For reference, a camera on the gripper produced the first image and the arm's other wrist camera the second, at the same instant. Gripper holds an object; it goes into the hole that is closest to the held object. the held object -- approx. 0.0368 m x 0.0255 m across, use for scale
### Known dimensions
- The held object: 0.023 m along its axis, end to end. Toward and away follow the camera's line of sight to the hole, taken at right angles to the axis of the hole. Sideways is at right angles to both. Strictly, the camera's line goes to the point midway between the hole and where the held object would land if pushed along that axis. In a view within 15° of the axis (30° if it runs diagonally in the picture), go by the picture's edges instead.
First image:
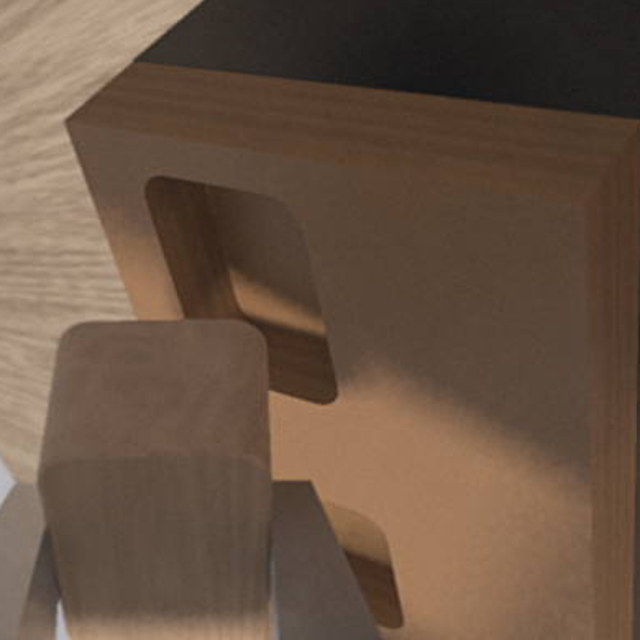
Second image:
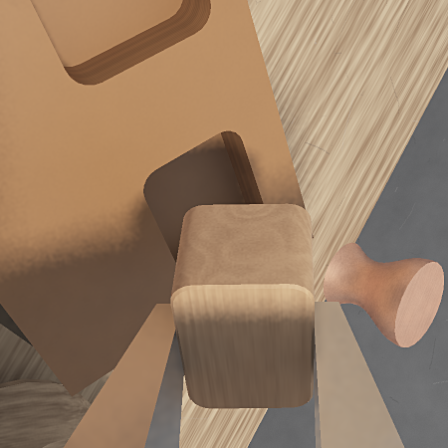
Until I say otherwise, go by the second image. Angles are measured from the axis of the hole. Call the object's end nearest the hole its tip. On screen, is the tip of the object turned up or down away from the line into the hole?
up
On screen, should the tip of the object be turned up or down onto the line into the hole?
down
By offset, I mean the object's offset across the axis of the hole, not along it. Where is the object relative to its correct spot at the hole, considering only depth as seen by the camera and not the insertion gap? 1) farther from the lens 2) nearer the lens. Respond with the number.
2
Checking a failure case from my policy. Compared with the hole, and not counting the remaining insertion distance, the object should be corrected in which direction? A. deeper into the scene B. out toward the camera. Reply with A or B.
A
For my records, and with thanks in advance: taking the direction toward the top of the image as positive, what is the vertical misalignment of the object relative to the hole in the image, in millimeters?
-3.3 mm
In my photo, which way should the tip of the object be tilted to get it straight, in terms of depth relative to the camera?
Toward the camera
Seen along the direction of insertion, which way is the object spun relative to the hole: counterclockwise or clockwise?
It's spun clockwise.
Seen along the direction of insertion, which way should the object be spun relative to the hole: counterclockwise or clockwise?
It should be spun counterclockwise.
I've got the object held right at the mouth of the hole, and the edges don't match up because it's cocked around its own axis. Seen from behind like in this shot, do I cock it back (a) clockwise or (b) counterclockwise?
b
